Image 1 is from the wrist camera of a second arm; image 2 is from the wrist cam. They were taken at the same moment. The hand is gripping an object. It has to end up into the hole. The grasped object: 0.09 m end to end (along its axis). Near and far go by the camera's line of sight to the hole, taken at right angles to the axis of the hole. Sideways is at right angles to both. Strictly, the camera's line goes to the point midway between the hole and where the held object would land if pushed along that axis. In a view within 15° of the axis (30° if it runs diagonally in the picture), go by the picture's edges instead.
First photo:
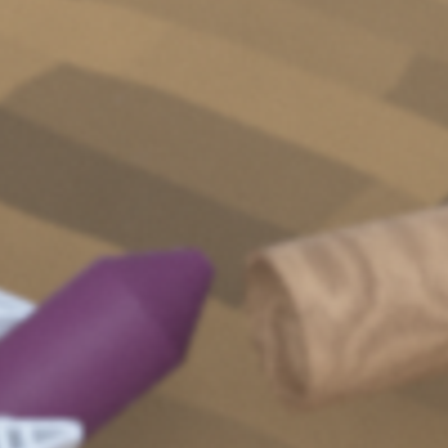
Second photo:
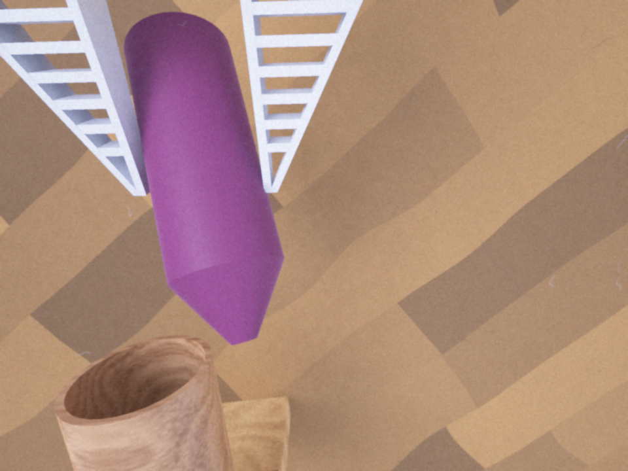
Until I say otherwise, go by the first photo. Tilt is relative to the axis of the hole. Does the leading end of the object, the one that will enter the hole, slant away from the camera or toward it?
toward
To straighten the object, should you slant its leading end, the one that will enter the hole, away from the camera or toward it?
away
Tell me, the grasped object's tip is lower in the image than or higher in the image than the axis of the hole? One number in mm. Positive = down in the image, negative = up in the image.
-20
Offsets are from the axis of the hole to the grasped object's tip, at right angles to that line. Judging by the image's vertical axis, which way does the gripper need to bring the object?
Down
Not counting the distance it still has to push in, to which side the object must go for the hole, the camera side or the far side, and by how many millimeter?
To the camera side, 21 mm.
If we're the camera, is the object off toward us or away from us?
away from us
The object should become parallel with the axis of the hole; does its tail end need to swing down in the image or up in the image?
Up
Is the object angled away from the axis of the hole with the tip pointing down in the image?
No
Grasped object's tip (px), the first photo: [206, 259]
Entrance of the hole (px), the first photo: [276, 332]
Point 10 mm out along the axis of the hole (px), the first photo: [233, 344]
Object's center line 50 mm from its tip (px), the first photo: [37, 393]
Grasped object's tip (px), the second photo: [244, 341]
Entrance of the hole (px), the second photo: [140, 371]
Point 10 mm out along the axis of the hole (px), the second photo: [131, 337]
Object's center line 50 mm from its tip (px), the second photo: [206, 171]
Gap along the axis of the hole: 5 mm
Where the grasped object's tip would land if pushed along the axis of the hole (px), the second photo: [247, 358]
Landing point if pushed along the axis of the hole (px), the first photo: [227, 254]
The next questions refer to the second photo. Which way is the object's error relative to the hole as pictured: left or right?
Right
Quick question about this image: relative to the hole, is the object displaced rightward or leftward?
It's displaced rightward.
